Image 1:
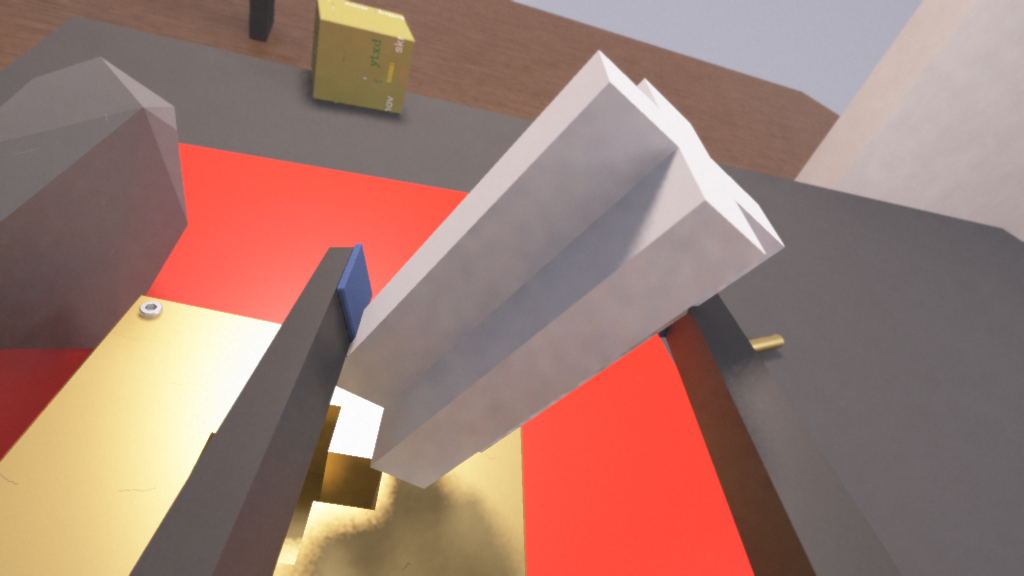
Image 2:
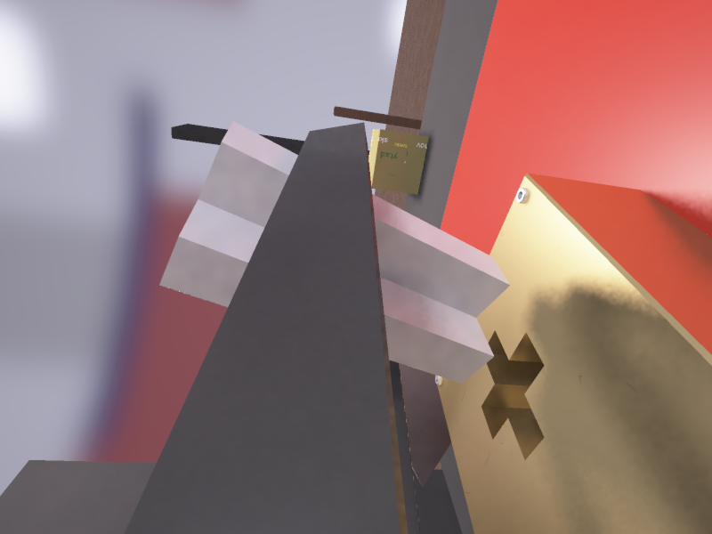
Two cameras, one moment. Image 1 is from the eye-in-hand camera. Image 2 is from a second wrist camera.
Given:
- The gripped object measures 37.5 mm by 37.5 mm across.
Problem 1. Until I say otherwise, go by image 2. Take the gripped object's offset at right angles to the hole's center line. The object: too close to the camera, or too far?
Too close

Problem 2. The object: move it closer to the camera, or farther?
Farther

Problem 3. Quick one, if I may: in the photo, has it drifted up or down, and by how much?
Up, 20.0 mm

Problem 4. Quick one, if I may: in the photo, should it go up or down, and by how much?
Down, 20.0 mm

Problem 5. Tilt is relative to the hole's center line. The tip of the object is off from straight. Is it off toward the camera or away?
away

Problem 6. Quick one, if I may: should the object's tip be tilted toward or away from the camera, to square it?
Toward

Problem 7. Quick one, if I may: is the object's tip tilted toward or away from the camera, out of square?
Away

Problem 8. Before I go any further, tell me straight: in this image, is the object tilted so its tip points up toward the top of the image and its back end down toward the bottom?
No

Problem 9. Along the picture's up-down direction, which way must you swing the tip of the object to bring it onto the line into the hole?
Upward
